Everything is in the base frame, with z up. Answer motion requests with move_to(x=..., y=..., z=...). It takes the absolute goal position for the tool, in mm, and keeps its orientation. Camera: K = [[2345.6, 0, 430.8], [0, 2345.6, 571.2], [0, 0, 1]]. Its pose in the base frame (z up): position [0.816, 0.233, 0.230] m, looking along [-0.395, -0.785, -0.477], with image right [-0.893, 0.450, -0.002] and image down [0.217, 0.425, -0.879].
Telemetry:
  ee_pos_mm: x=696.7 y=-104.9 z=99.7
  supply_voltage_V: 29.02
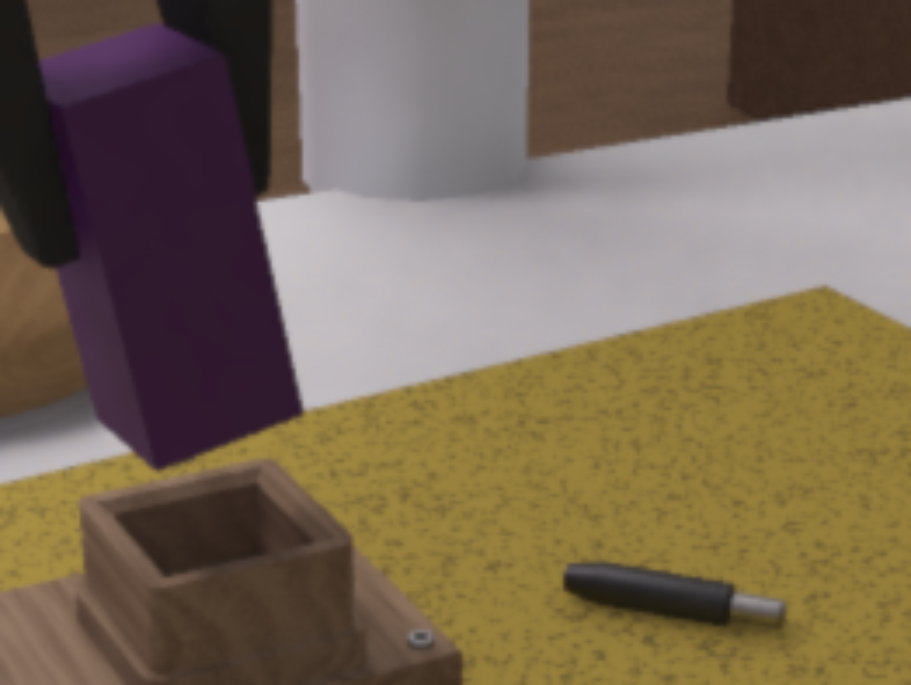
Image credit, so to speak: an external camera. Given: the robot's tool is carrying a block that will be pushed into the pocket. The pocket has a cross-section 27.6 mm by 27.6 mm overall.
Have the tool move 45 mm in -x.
move_to(x=651.7, y=-104.9, z=99.7)
